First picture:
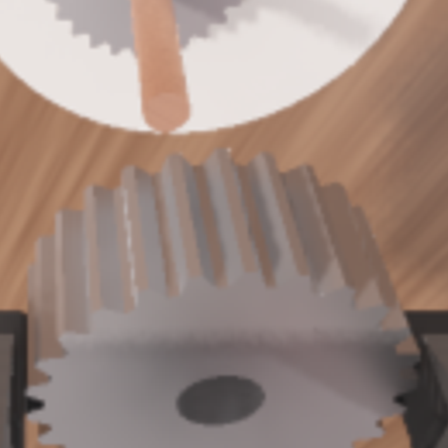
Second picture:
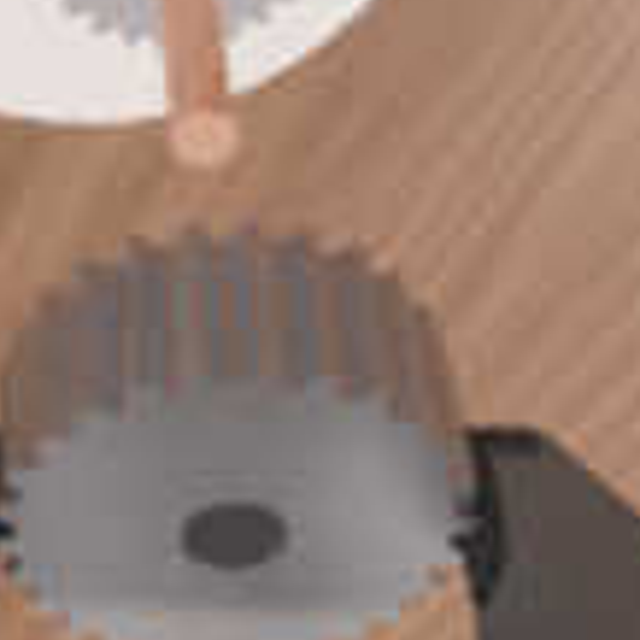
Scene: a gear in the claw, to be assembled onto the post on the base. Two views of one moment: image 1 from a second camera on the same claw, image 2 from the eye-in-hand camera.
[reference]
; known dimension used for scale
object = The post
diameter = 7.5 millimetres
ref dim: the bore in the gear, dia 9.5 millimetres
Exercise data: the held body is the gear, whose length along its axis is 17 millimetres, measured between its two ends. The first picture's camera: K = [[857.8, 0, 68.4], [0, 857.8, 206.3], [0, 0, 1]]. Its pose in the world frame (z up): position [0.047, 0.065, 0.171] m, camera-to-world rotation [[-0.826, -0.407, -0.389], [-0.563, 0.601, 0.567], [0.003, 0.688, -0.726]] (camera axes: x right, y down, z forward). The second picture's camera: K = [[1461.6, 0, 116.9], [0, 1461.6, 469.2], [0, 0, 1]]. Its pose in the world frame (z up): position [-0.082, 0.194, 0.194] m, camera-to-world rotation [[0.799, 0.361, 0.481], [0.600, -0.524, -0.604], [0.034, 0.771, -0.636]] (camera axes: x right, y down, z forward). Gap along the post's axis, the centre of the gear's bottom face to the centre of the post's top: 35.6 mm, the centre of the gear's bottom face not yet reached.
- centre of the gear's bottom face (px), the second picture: [222, 391]
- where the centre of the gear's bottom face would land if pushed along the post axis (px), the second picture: [196, 151]
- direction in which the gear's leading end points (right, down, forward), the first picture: [-0.03, -0.69, 0.72]
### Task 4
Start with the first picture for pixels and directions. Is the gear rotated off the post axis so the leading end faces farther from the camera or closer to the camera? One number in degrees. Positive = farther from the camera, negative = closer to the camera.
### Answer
-1
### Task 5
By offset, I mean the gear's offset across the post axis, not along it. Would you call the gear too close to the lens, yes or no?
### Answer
Yes
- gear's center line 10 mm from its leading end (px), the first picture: [210, 346]
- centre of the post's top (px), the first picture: [166, 112]
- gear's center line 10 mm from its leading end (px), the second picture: [228, 472]
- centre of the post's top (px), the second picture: [204, 138]
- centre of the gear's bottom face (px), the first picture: [198, 279]
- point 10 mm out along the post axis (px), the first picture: [172, 155]
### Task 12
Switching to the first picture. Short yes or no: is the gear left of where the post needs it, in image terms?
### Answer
No
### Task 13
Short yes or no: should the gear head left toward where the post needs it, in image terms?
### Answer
Yes
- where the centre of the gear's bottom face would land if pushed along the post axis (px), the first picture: [172, 103]
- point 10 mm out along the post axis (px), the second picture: [211, 199]
